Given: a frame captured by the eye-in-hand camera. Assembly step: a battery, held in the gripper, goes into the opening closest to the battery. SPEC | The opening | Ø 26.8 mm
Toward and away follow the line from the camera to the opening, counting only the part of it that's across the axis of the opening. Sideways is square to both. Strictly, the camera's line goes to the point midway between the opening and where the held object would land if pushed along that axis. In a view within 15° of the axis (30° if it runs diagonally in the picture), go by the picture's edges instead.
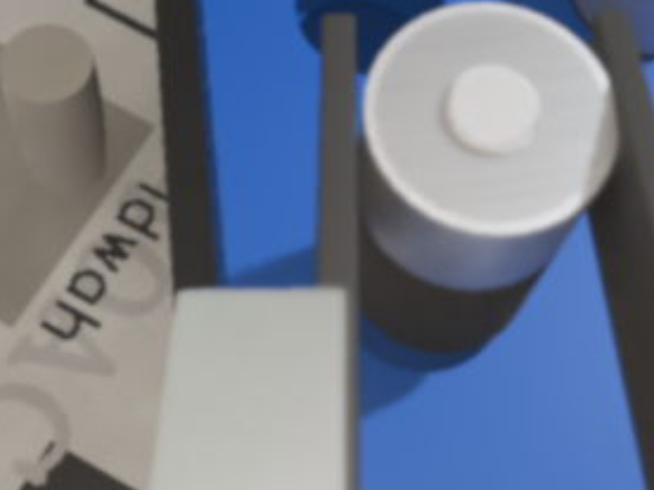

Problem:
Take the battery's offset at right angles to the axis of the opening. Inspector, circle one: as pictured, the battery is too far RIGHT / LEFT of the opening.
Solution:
Right
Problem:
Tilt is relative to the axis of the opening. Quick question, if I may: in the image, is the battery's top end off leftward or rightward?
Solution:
It is off 3° leftward.
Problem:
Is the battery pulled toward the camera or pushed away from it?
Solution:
pulled
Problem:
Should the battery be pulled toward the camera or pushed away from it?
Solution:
pushed
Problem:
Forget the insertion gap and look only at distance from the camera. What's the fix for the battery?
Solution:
Move it away from the camera.
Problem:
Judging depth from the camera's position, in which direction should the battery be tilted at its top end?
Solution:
Away from the camera's position
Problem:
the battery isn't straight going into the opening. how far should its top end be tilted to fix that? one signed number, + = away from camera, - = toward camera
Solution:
+5°
